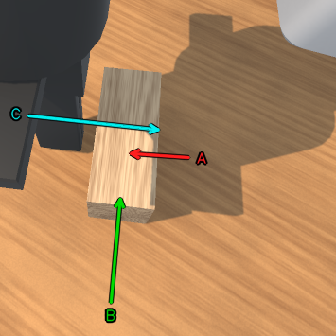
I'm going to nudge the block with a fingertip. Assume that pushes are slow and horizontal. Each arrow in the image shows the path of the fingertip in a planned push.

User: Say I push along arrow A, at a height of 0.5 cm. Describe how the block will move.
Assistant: It slides along with almost no turn.
